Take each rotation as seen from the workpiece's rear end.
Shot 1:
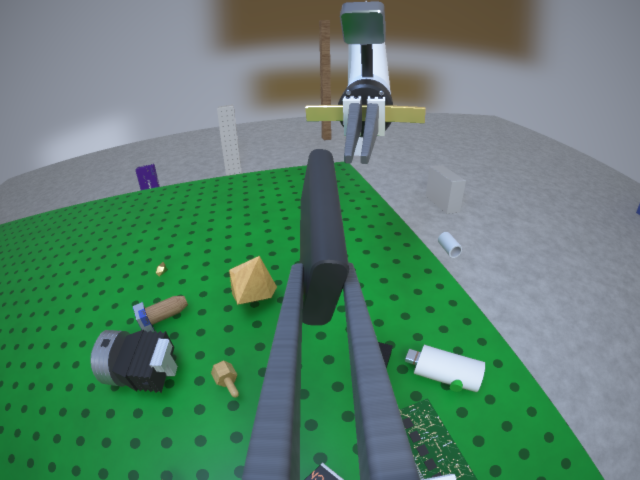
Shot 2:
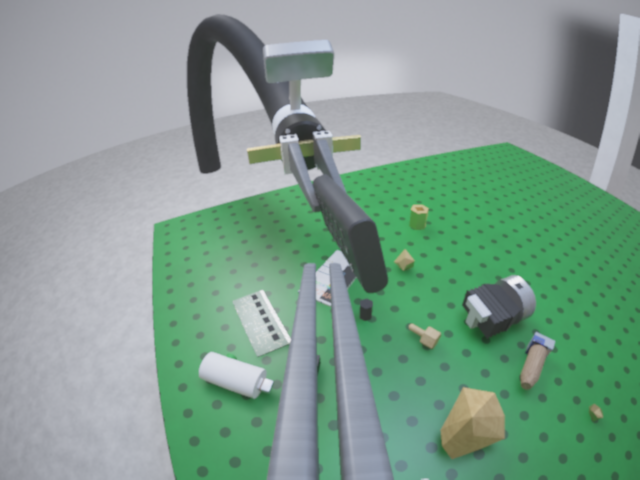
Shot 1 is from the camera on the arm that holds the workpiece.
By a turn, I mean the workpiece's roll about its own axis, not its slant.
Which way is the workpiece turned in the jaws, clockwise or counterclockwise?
clockwise
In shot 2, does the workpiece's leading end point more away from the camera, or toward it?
toward
